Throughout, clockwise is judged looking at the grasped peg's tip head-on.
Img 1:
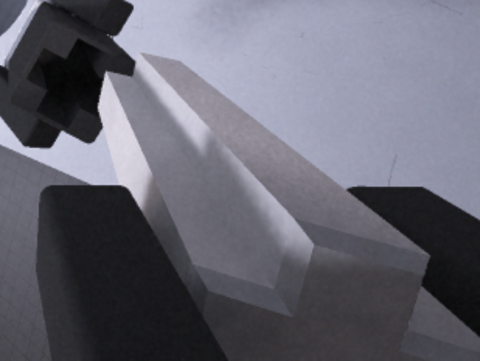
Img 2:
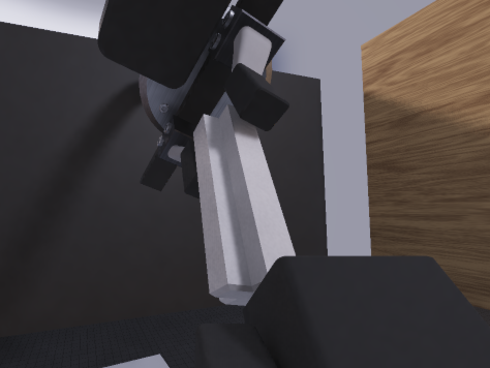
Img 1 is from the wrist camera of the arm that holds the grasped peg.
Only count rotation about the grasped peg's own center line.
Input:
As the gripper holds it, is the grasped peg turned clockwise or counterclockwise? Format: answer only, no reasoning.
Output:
counterclockwise
